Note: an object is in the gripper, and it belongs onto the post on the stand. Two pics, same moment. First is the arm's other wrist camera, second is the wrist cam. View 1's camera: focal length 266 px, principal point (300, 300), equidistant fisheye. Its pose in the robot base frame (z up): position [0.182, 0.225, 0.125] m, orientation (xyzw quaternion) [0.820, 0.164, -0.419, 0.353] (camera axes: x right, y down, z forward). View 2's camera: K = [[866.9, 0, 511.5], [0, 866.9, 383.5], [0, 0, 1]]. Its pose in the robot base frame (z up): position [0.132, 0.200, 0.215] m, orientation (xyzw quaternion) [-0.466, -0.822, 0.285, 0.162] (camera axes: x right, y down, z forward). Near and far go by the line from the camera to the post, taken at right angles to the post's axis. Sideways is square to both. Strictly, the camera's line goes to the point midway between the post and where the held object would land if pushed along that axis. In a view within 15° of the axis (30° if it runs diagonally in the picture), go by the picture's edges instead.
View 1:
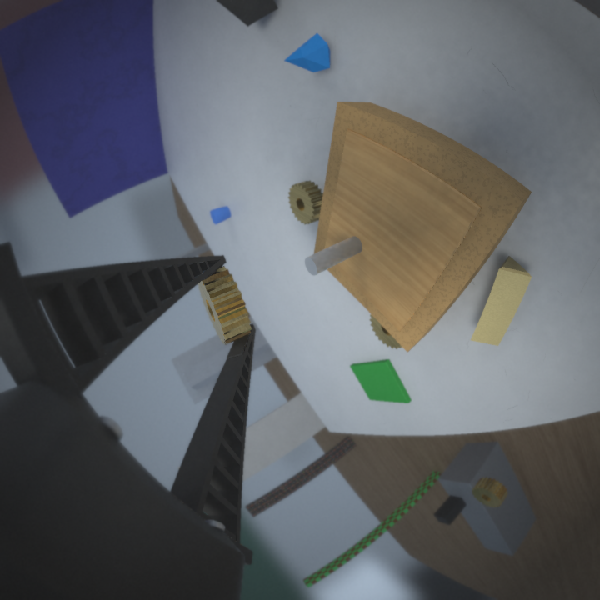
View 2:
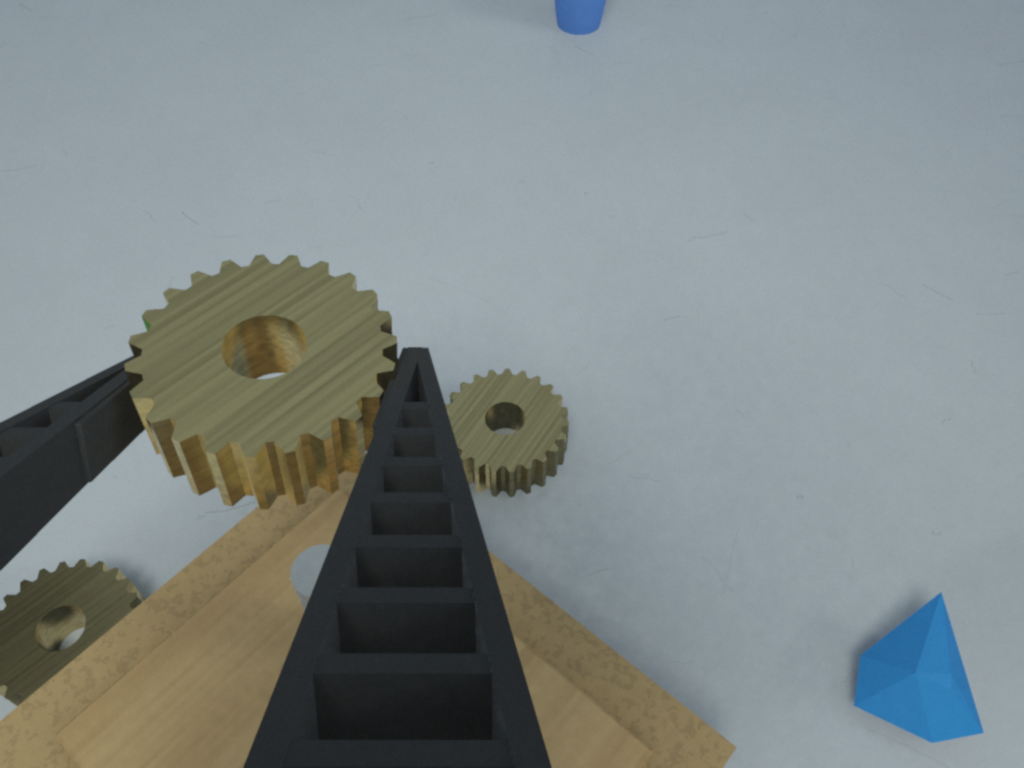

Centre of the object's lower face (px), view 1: (234, 300)
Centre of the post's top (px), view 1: (310, 266)
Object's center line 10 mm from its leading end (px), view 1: (218, 307)
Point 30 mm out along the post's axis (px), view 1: (269, 286)
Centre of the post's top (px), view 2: (319, 570)
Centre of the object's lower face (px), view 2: (276, 403)
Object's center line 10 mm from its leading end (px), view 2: (268, 366)
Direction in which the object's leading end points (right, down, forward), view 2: [-0.09, 0.61, 0.79]
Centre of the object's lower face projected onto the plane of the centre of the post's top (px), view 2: (325, 541)
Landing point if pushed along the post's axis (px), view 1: (304, 265)
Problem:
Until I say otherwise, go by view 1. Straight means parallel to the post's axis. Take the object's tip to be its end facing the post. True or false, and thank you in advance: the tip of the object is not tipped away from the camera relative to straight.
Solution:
False
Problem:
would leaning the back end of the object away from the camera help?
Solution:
yes
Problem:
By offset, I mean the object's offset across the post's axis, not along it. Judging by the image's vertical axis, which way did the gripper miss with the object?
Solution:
Up
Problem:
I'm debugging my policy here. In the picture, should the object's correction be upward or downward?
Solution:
Downward
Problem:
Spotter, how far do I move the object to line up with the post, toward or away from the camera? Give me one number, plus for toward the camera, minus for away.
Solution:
+6.6 mm
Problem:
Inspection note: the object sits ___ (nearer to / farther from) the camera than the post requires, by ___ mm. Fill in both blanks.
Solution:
Farther from, 6.6 mm
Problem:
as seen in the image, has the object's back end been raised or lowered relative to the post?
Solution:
it's been raised.
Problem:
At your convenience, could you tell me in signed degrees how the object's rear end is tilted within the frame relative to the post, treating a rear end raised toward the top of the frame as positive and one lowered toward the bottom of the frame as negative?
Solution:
+5°
